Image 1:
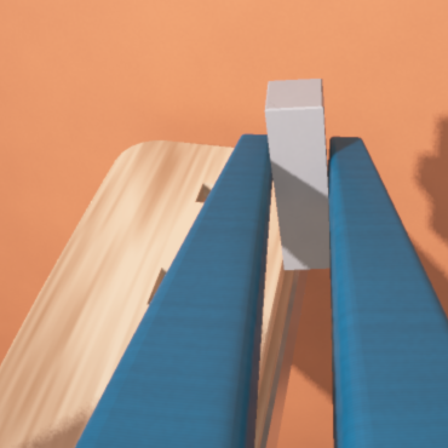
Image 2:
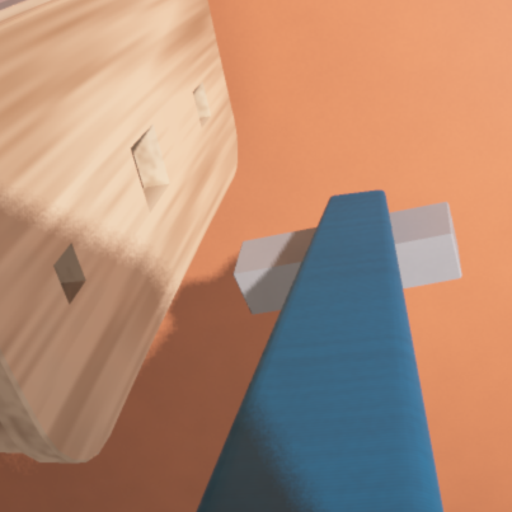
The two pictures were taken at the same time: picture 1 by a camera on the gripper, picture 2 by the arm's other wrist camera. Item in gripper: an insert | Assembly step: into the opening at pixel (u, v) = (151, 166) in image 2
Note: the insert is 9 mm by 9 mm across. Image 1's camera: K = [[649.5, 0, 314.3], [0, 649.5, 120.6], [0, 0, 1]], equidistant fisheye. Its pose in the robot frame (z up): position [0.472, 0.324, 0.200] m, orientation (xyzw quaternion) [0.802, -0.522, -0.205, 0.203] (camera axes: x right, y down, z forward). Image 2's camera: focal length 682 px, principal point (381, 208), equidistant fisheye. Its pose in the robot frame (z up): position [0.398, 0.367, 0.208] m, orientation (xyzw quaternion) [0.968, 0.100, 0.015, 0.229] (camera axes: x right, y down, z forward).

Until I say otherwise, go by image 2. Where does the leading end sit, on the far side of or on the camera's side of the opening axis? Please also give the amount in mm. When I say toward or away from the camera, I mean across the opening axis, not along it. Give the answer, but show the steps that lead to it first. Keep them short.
Image 2: leading end at (246, 277), opening at (151, 166)
Image 1: leading end at (308, 253), opening at (178, 289)
Let g be the gap along the axis, d the offset away from image 2's camera, and s the offset downward in image 2
s ≈ 19.3 mm
In image 2 it looks 12.9 mm out along the axis: 0.92 g + 0.39 d - 0.04 s = 12.9
In image 1 it looks 25.5 mm across the axis (right is positive): 0.74 d + 0.67 s = 25.5
Solving: g = 7.7 mm, d = 17.0 mm
Answer: far side, 17.0 mm
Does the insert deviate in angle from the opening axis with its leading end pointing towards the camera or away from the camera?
away
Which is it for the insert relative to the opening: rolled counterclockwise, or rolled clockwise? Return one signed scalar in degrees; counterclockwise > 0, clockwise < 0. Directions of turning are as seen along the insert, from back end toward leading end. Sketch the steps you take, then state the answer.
Across its leading end, its midline runs from (237, 257) to (255, 297)
Matched to the opening, that would run from (237, 255) to (254, 299)
So it's rolled about 7° counterclockwise
Answer: +7
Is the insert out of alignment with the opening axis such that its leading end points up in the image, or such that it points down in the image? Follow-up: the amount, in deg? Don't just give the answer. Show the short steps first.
Leading end at (246, 277)
30 mm back along its center line: (420, 245)
If it were straight, that would be at (422, 257)
The difference has a component of 13.1 px up in the image
At about 6.13 px/mm, that's 13.1 / 6.13 = 2.1 mm
Its back end leans asin(2.1 / 30) = 4° that way, so its leading end points down in the image
Answer: down, 4°
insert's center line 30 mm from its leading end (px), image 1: (297, 123)
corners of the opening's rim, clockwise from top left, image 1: (161, 267), (209, 274), (197, 312), (146, 304)
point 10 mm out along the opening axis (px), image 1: (173, 253)
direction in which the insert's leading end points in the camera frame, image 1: [0.06, 0.83, 0.55]
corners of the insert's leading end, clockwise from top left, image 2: (241, 241), (259, 281), (251, 314), (232, 274)
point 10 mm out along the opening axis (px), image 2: (213, 157)
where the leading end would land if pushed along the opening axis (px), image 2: (204, 282)
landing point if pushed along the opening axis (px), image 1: (307, 280)
